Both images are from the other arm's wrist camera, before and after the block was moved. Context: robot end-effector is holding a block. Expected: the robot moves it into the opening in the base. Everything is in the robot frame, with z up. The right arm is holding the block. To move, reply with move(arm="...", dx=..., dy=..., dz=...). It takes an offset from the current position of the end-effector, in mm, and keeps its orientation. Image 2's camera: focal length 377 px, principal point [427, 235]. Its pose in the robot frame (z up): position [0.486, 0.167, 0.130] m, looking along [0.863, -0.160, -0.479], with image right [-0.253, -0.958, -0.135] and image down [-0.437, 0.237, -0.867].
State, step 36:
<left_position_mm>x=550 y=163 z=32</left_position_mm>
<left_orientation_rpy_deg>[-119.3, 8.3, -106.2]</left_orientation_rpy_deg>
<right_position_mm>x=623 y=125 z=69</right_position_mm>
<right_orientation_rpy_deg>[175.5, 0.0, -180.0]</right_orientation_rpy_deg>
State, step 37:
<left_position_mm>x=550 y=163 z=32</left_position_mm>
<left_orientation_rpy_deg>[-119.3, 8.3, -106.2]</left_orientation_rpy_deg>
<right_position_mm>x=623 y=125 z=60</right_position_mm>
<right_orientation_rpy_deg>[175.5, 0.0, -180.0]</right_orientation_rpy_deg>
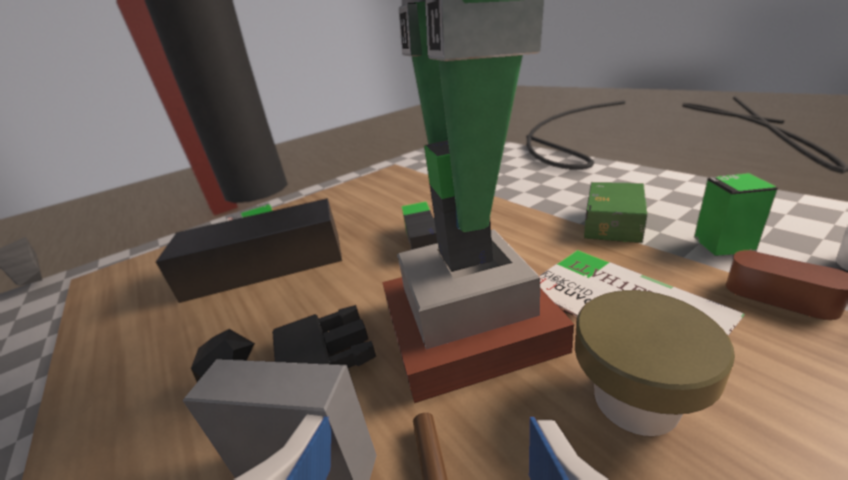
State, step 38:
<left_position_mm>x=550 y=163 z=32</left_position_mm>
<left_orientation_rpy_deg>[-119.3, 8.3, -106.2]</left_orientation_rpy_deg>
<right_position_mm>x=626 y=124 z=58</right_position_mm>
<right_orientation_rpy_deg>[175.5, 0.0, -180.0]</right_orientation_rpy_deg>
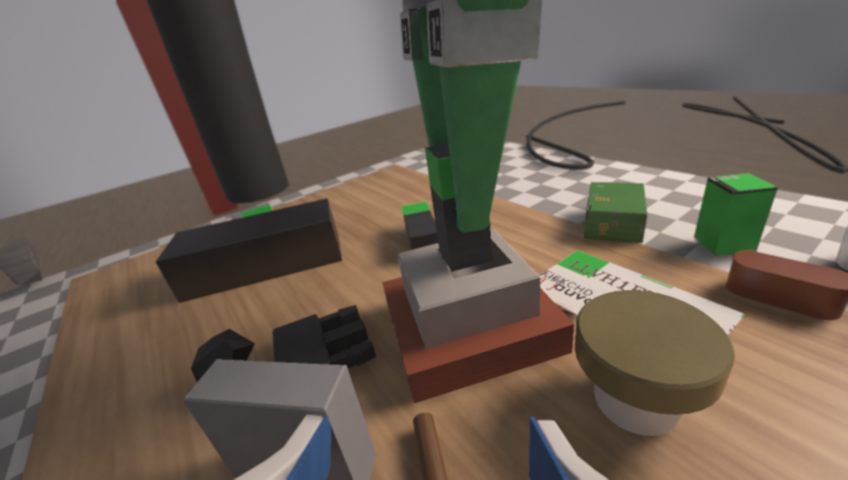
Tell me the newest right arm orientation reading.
[175.5, 0.0, -180.0]
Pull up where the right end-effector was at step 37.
x=623 y=125 z=60
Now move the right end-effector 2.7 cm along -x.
move(arm="right", dx=-27, dy=0, dz=0)
